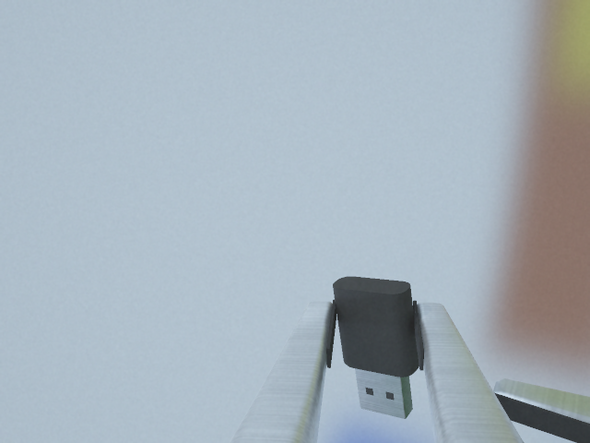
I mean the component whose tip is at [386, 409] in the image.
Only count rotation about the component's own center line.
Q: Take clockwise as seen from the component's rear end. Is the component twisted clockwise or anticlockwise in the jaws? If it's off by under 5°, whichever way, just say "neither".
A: clockwise
